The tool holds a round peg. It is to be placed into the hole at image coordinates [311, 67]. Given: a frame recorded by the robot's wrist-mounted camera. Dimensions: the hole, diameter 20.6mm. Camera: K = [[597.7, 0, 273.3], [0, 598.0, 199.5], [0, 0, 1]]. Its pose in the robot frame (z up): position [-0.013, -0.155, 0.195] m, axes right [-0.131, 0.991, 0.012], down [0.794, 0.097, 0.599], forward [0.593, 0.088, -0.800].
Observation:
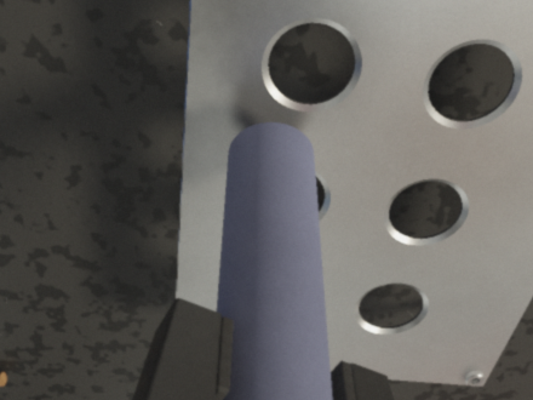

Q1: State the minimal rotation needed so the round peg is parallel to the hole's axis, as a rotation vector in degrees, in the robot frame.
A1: [1, -9, 0]

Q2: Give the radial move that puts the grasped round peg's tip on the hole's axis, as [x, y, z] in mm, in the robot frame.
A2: [-18.2, 7.3, 0.0]

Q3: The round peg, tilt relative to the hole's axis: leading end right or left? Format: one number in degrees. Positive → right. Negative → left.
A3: 1

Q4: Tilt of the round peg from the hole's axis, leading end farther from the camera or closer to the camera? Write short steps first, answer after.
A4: If it were straight, the round peg would be seen about 33° from end-on
It's seen about 42° from end-on
Its back end leans 42 - 33 = 9° farther from the camera, so its leading end points closer to the camera
Answer: Closer

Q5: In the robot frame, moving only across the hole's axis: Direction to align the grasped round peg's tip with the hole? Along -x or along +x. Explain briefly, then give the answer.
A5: Move right ≈ 11.1 mm, along [-0.21, 0.98, 0.00]
Move farther from the camera ≈ -16.2 mm, along [0.98, 0.21, 0.00]
x: 11.1 × -0.21 + -16.2 × 0.98 = -18.2 mm
Answer: -x

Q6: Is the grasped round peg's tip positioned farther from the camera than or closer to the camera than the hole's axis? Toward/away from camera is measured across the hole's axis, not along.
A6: Farther

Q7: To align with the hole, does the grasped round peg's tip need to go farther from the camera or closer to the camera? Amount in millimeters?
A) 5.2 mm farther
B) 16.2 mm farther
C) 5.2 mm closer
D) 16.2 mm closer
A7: D
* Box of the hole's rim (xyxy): [267, 24, 355, 106]
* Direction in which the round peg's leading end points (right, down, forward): [0.00, -0.72, 0.70]
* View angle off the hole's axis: 25 degrees
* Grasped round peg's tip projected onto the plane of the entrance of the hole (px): (270, 131)
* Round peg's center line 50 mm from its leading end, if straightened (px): (273, 317)
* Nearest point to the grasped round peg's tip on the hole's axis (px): (315, 89)
